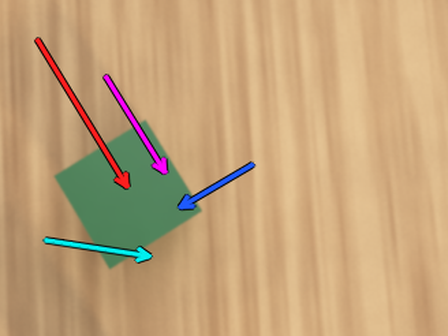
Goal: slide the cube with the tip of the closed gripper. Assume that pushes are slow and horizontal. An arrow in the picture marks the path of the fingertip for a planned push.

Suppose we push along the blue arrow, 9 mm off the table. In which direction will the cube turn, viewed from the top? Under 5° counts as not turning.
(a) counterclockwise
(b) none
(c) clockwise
c
